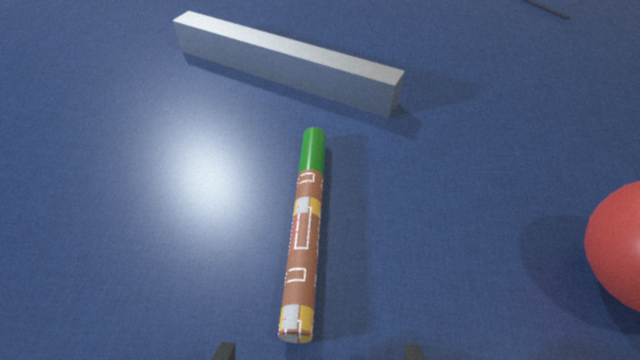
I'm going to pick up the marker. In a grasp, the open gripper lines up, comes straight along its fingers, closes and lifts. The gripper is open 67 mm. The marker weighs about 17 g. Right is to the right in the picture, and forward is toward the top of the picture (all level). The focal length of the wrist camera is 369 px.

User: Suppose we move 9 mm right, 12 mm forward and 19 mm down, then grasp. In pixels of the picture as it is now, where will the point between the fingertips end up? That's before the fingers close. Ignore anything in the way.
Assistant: (339, 343)

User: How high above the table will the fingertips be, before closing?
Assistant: 11 mm

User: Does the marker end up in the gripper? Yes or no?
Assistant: No

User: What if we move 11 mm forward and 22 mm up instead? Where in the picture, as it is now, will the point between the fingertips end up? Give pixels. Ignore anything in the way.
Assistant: (319, 309)

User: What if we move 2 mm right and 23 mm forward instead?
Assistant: (324, 303)

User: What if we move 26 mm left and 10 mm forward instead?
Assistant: (257, 335)
